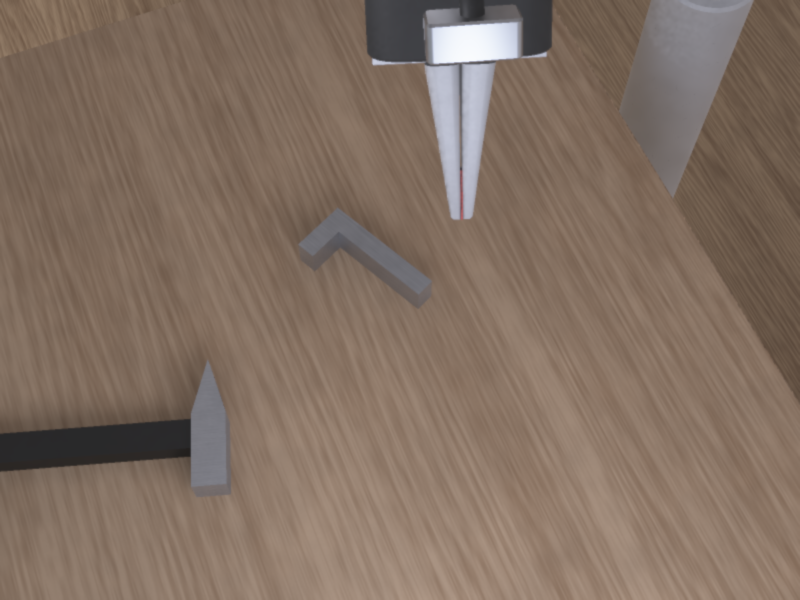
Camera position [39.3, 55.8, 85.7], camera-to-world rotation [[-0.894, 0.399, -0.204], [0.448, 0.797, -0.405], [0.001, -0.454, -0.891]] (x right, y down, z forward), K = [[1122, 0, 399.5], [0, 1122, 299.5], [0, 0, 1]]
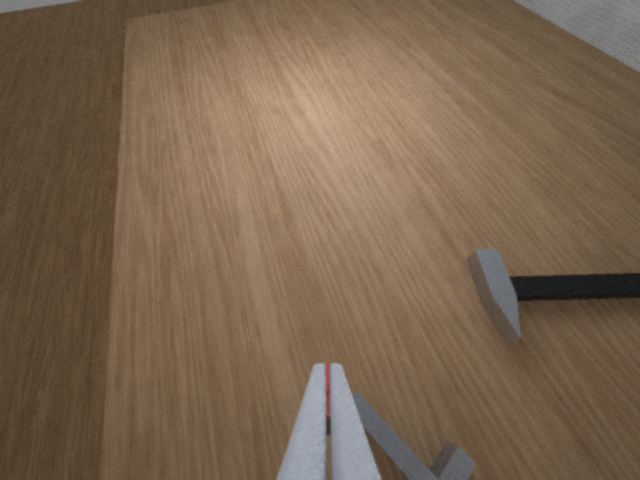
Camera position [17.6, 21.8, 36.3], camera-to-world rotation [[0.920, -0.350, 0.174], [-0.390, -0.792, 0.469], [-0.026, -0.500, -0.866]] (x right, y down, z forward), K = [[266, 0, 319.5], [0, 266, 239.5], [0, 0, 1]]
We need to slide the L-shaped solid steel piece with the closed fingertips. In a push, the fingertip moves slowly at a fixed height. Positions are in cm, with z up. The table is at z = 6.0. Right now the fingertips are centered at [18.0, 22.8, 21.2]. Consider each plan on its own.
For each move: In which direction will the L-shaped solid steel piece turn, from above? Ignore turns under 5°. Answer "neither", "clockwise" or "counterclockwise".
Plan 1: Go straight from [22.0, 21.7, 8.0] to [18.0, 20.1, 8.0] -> counterclockwise
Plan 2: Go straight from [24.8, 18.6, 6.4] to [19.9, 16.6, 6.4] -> counterclockwise
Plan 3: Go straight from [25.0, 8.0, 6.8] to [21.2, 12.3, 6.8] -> clockwise
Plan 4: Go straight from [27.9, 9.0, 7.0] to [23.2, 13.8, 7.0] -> neither
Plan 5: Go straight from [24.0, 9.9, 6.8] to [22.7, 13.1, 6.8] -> neither
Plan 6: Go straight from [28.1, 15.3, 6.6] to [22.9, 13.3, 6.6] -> clockwise
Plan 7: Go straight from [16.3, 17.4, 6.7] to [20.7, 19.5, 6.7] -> clockwise
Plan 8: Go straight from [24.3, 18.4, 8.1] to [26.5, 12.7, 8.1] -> clockwise
